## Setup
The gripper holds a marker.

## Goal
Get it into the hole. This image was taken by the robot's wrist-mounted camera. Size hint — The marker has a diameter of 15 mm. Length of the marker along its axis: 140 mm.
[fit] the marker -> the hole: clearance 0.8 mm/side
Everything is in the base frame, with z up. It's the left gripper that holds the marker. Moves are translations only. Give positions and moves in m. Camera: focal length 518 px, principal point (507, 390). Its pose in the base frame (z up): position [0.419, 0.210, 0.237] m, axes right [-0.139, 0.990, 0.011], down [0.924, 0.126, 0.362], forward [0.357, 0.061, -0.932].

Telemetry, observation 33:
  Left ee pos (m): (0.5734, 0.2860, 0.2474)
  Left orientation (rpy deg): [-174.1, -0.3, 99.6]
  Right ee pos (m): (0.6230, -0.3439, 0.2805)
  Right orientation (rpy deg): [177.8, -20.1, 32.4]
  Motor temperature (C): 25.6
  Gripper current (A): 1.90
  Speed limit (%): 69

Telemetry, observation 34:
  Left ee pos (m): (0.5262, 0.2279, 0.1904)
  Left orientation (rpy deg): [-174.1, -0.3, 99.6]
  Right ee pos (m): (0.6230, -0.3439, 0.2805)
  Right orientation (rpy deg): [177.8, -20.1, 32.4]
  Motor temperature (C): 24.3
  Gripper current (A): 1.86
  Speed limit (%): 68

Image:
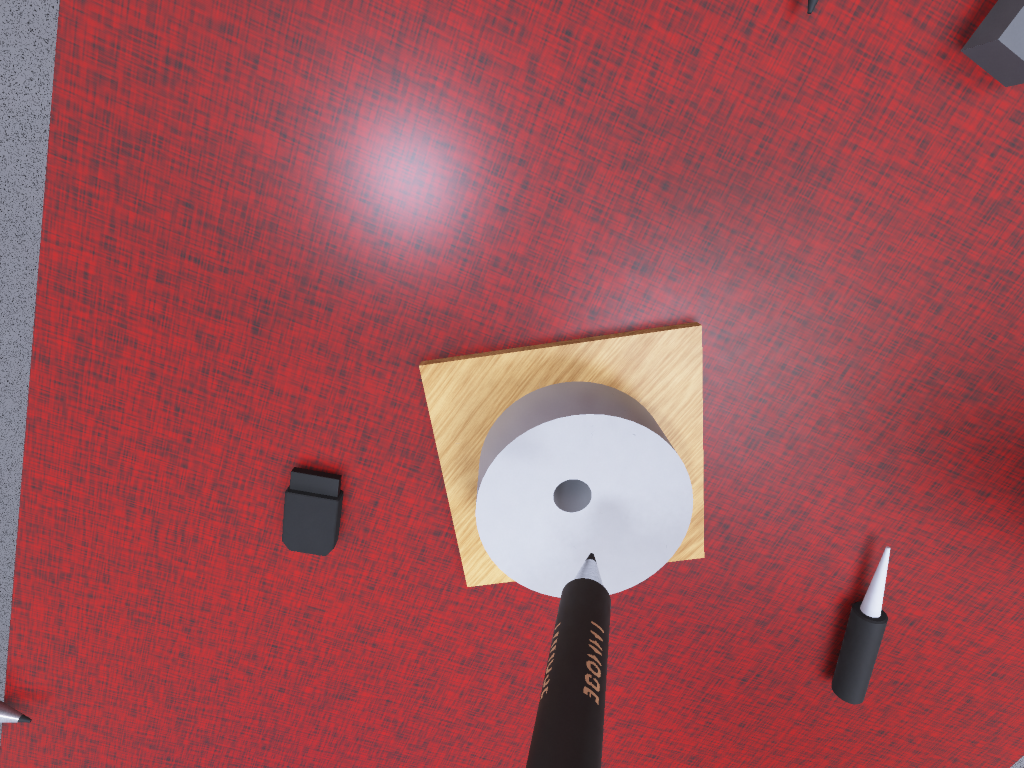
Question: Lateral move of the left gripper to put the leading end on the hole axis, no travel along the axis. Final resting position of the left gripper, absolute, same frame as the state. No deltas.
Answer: (0.5314, 0.2279, 0.1904)

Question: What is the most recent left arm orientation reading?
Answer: [-174.1, -0.3, 99.6]
